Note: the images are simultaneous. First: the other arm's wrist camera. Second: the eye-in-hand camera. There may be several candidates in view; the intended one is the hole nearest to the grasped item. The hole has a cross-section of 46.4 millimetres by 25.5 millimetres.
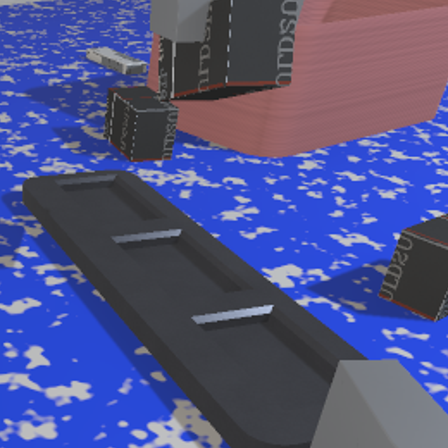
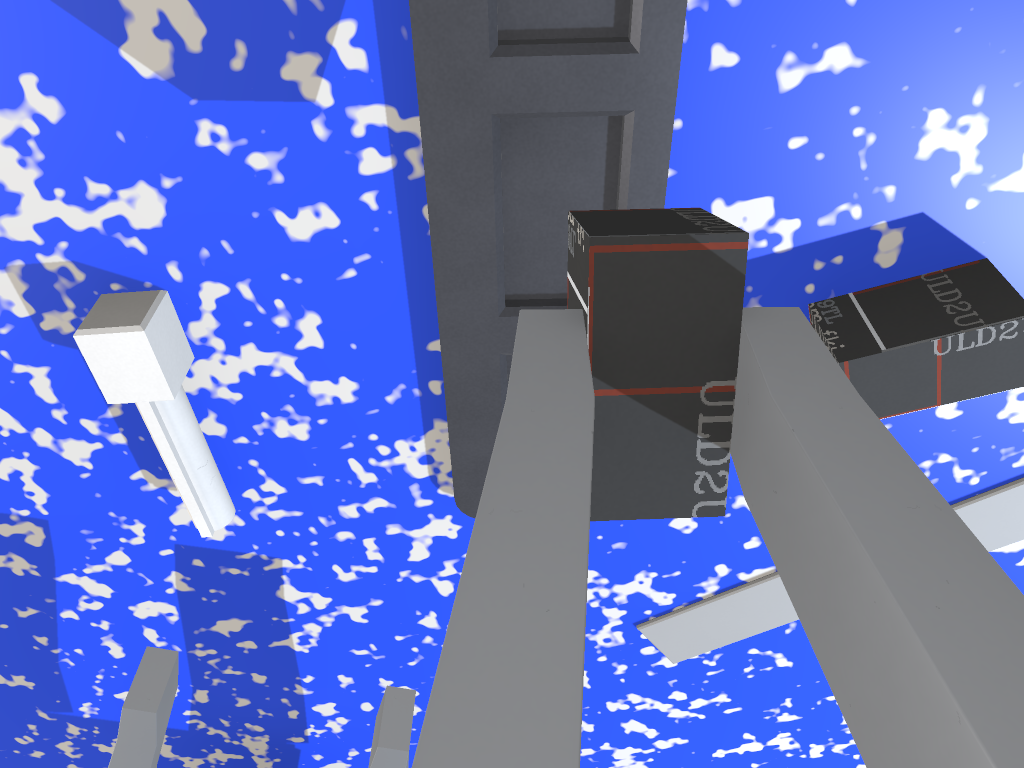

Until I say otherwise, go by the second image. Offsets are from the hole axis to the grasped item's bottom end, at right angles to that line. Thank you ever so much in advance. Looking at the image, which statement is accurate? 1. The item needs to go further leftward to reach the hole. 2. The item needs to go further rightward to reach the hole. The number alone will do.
1
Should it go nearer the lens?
No
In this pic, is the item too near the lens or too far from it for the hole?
Too near
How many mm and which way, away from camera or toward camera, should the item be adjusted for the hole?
5 mm away from the camera.
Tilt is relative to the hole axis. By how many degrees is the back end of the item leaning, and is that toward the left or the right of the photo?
6.0°, toward the right.
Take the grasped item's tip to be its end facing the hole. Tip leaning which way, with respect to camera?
Away from the camera.
